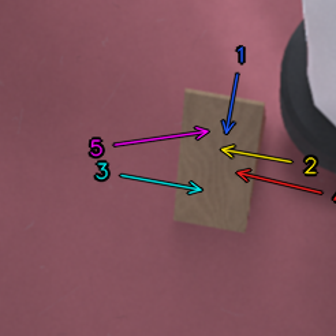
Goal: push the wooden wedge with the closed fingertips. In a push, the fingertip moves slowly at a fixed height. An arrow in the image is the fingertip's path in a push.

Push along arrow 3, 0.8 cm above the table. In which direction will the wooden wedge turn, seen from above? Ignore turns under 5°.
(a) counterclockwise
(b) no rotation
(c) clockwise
a
